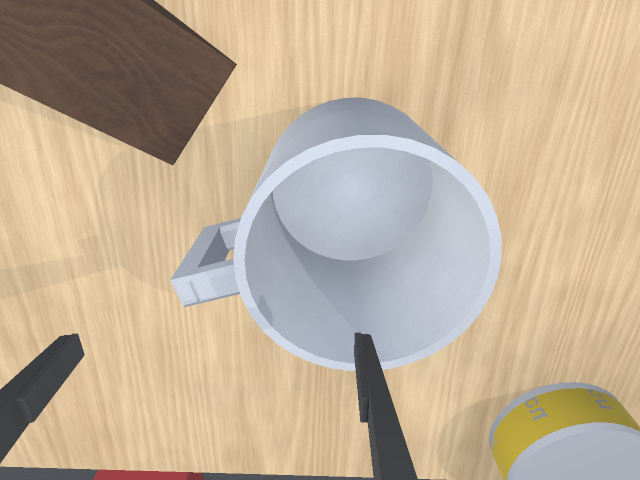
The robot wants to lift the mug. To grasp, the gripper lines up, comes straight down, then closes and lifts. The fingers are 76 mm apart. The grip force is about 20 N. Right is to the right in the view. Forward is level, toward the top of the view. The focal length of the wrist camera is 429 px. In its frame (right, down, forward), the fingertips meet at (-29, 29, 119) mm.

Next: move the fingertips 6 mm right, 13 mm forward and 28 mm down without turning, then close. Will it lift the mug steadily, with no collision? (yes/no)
yes
